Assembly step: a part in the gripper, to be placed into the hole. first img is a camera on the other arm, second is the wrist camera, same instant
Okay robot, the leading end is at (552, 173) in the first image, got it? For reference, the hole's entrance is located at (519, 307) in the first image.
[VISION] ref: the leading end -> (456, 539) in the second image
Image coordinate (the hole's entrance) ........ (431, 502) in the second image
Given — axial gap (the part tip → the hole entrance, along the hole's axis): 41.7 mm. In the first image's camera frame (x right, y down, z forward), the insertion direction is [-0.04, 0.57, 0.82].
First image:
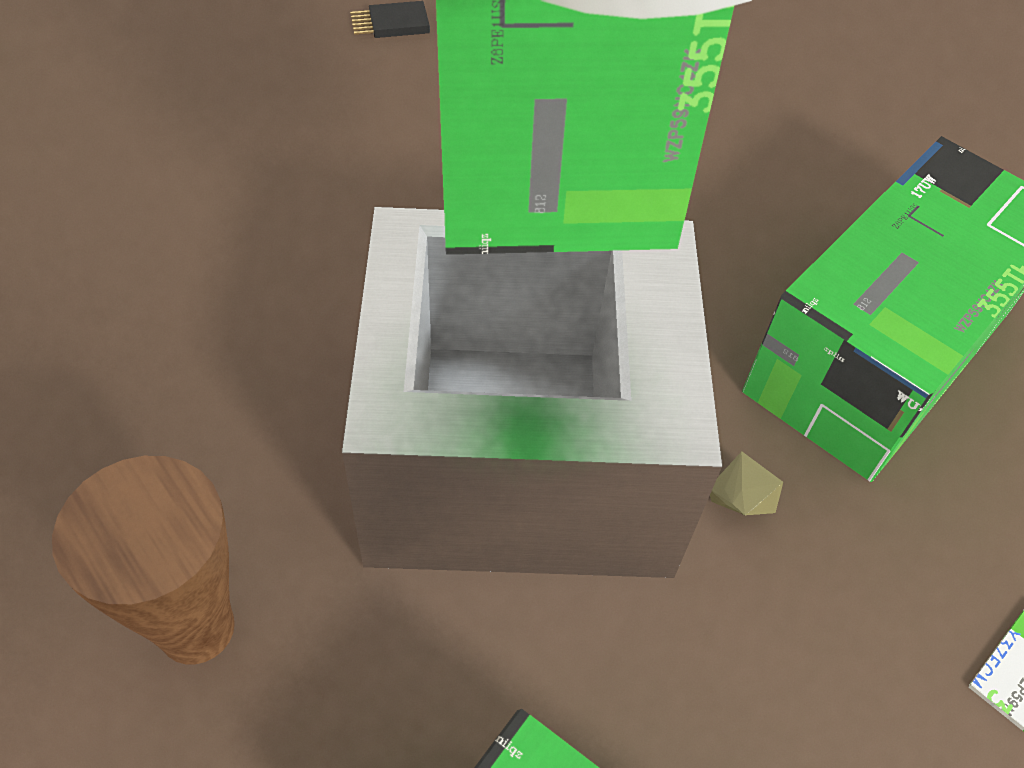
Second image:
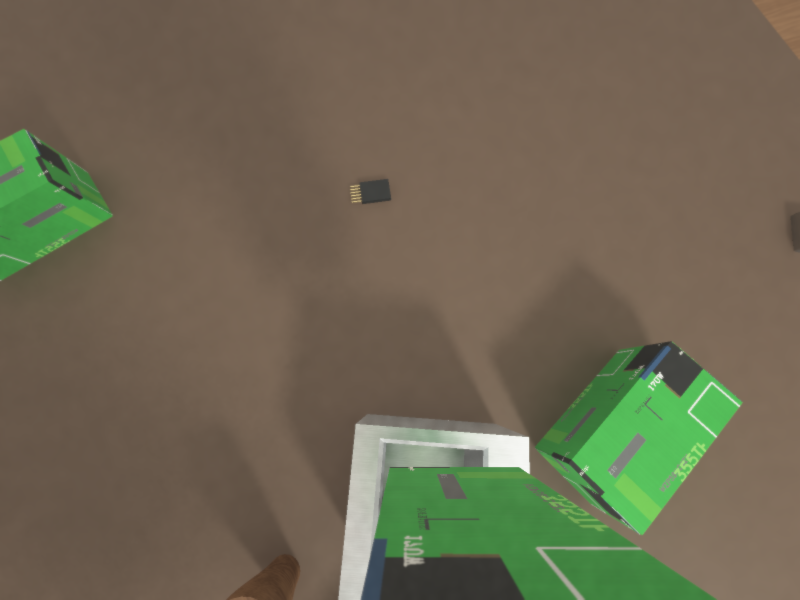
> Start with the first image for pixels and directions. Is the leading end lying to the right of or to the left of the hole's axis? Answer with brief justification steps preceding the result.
Leading end at (552, 173), hole at (519, 307)
Gap along the axis ≈ 41.7 mm
Pushed straight in, it lands at (539, 302)
Its miss has a component of 19.5 px right
Scale that way ≈ 4.16 px/mm
Offset = 19.5 / 4.16 = 4.7 mm
=> right

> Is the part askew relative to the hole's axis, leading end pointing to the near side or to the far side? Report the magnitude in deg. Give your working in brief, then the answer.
Leading end at (552, 173)
30 mm back along its center line: (562, 50)
If it were straight, that would be at (565, 51)
The difference has a component of 1.3 px to the far side
At about 3.44 px/mm, that's 1.3 / 3.44 = 0.4 mm
Its back end leans asin(0.4 / 30) = 1° that way, so its leading end points to the near side
=> 1° to the near side

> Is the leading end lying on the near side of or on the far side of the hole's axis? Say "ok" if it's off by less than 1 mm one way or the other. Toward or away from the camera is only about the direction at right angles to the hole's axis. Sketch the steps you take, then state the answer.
The first image: leading end at (552, 173), hole at (519, 307)
The second image: leading end at (456, 539), hole at (431, 502)
Let g be the gap along the axis, d the offset away from the first image's camera, and s the offset to the right in the first image
s ≈ 4.7 mm
In the first image it looks 28.1 mm out along the axis: 0.63 g + 0.77 d - 0.01 s = 28.1
In the second image it looks 12.3 mm out along the axis: 0.3 g - 0.88 d + 0.37 s = 12.3
Solving: g = 41.9 mm, d = 2.3 mm
=> far side

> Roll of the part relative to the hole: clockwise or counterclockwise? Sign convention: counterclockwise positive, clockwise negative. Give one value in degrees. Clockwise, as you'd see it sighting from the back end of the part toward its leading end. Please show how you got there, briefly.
Across its leading end, its midline runs from (447, 176) to (657, 171)
Matched to the hole, that would run from (447, 170) to (658, 177)
So it's rolled about 4° counterclockwise
=> 4

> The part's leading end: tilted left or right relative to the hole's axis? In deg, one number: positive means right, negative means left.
1
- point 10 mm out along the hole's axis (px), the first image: (521, 280)
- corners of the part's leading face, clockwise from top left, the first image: (445, 106), (643, 103), (673, 249), (449, 254)
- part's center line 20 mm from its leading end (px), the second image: (467, 570)
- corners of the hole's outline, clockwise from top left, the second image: (383, 443), (484, 451), (482, 567), (374, 558)
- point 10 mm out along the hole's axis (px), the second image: (433, 510)
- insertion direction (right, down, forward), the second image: [0.00, 0.23, 0.97]
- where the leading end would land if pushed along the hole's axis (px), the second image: (441, 499)
